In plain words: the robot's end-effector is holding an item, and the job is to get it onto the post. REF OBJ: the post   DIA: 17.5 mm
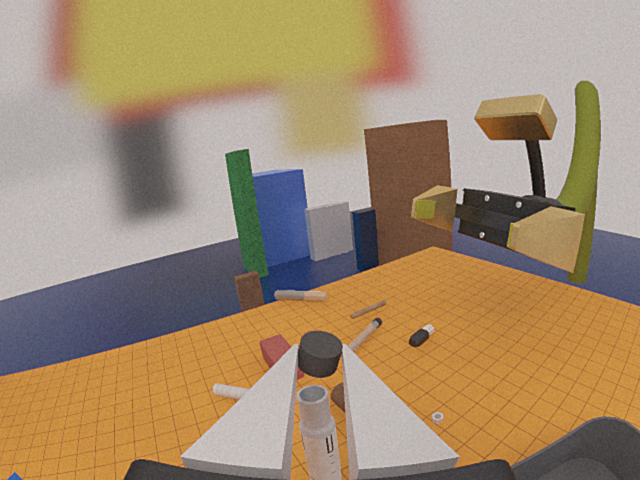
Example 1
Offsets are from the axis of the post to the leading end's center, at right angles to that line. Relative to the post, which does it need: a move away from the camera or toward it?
toward
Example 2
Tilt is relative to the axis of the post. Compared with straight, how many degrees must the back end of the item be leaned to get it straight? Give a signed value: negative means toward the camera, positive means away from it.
+12°
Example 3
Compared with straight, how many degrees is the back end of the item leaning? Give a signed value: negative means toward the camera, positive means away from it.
-12°
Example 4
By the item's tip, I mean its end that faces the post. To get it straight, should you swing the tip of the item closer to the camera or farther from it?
closer
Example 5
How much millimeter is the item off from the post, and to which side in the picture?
4.8 mm to the right
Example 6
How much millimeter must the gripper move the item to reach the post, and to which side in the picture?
4.8 mm to the left
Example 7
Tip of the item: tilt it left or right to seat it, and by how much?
Right by 14°
